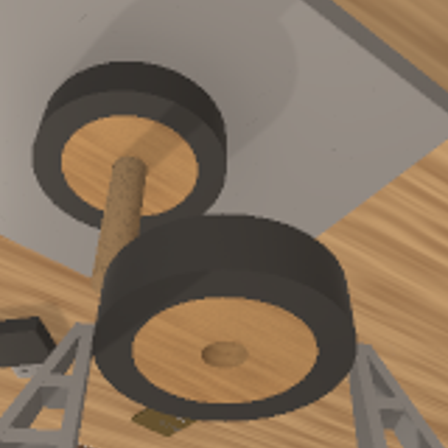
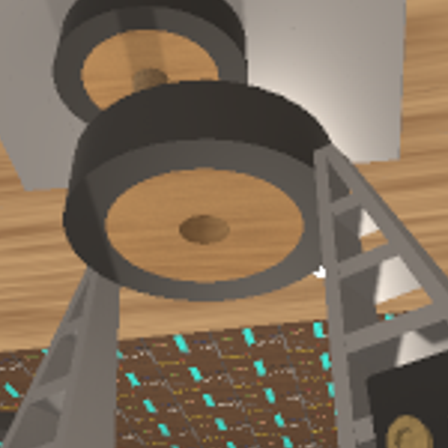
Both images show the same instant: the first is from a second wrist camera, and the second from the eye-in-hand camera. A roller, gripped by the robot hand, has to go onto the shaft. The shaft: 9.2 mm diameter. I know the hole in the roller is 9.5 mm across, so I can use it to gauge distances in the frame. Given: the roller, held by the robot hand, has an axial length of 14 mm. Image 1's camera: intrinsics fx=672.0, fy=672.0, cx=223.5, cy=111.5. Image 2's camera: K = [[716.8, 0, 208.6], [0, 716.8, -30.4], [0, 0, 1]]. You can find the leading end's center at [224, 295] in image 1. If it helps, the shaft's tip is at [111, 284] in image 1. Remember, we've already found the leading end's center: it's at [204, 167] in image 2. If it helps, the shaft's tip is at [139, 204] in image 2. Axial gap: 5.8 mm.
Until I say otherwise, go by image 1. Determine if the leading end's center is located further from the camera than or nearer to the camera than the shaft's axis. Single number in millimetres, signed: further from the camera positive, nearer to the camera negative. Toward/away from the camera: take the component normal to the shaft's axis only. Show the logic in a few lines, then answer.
Image 1: leading end at [224, 295], shaft at [111, 284]
Image 2: leading end at [204, 167], shaft at [139, 204]
Let g be the gap along the axis, d the offset away from image 1's camera, and s the offset to the right in image 1
s ≈ 25.0 mm
In image 1 it looks -0.6 mm out along the axis: 0.8 g + 0.6 d - 0.06 s = -0.6
In image 2 it looks 12.3 mm across the axis (right is positive): 0.74 d + 0.68 s = 12.3
Solving: g = 5.9 mm, d = -6.4 mm
Final answer: -6.4

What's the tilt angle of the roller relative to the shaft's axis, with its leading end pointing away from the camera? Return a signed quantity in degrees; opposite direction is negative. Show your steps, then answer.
If it were straight, the roller would be seen about 53° from end-on
It's seen about 53° from end-on
Its tail end leans 53 - 53 = 0°
Final answer: 0
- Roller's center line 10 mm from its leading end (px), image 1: [224, 336]
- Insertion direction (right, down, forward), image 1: [0.00, -0.61, 0.79]
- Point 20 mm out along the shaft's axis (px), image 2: [132, 289]
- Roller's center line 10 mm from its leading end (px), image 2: [204, 210]
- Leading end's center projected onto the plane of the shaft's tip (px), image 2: [204, 144]
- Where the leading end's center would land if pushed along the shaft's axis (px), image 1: [224, 274]

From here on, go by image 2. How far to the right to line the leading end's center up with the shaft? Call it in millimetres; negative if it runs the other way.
-13.4

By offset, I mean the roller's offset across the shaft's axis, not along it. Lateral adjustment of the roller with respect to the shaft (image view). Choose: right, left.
Left
